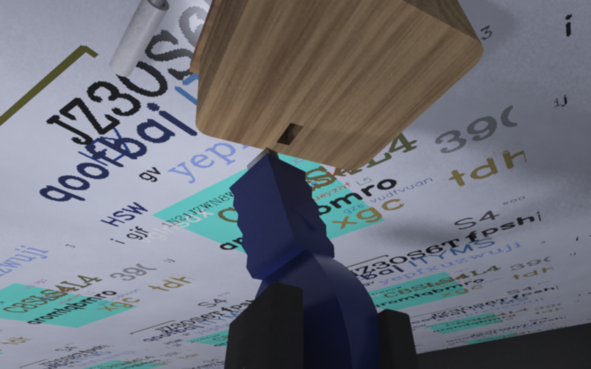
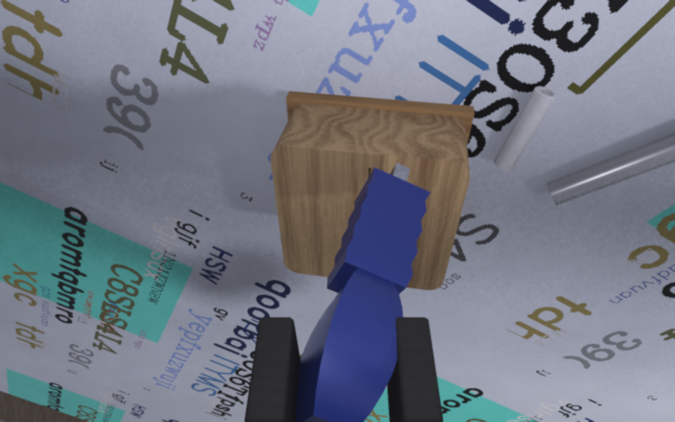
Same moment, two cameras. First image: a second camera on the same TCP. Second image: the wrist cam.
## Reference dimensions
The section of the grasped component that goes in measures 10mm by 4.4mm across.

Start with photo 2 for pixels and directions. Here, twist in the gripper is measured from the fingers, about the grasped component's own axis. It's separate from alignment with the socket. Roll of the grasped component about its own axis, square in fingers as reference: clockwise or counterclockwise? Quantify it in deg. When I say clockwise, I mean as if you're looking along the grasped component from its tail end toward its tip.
Clockwise, 18°

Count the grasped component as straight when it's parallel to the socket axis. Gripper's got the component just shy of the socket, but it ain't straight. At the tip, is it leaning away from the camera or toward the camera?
Toward

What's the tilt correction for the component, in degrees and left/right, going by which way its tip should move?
7° left

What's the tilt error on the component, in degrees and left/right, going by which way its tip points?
7° right

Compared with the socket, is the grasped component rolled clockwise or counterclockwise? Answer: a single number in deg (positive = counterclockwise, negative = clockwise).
-19

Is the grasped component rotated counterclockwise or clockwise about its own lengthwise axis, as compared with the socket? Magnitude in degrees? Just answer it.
Clockwise, 19°

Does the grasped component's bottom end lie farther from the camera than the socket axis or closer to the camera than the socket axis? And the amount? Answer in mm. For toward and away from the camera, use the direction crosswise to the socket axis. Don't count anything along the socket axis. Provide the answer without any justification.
Closer, 8 mm

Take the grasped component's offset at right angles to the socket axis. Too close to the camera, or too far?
Too close.

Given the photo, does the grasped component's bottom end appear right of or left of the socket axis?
Right

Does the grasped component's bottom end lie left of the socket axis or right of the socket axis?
Right

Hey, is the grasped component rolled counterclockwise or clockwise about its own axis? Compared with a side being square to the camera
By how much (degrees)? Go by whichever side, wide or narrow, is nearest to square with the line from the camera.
Clockwise, 12°

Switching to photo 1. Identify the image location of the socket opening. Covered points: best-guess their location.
[289, 134]

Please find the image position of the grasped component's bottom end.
[261, 158]

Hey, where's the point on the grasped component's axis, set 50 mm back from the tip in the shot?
[306, 307]

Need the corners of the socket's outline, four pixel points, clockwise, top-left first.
[290, 122], [303, 126], [289, 145], [276, 142]

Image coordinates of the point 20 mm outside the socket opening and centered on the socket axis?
[295, 186]

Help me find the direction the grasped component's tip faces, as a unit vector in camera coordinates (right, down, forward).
[-0.28, -0.76, 0.59]

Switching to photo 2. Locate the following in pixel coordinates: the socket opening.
[375, 181]

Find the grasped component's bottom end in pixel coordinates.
[396, 175]

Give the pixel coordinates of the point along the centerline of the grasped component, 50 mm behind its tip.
[352, 328]

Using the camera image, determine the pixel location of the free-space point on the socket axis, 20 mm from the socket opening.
[367, 223]

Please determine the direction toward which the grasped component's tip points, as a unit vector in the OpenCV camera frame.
[0.28, -0.75, 0.60]

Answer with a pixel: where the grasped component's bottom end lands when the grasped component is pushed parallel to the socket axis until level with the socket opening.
[398, 163]

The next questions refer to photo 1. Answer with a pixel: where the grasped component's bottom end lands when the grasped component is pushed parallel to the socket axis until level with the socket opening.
[260, 143]

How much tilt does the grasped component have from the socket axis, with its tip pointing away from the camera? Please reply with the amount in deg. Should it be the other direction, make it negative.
5

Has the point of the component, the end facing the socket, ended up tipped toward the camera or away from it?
Away from it
